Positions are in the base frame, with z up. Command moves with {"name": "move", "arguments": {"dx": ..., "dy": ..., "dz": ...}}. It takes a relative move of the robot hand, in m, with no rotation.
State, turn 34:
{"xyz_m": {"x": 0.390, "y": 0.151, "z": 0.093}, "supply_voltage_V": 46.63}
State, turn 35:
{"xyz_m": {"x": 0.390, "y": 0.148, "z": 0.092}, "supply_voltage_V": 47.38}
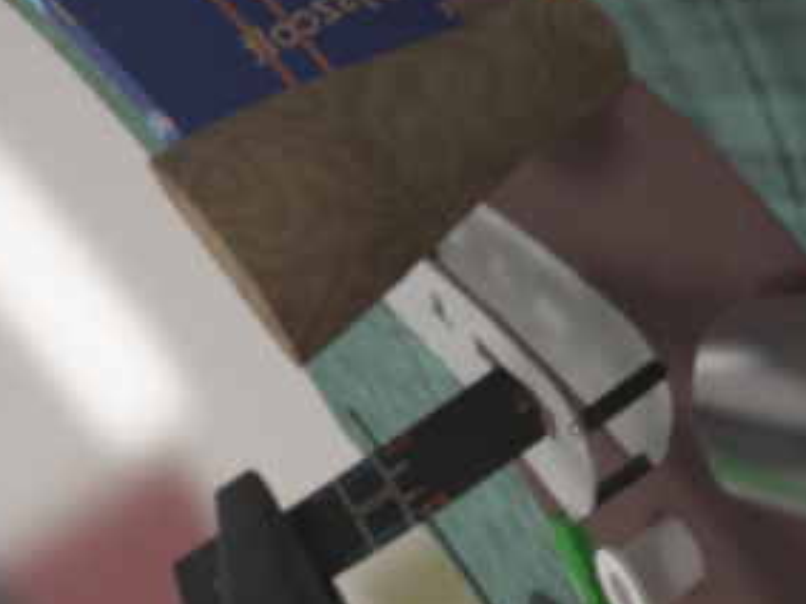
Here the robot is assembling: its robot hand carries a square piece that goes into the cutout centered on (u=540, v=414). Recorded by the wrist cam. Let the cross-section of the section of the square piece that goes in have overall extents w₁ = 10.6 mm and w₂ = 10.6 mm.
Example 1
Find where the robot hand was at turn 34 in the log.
{"x": 0.390, "y": 0.151, "z": 0.093}

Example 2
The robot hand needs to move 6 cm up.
{"name": "move", "arguments": {"dx": 0.000, "dy": 0.000, "dz": 0.060}}

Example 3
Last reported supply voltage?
47.38 V
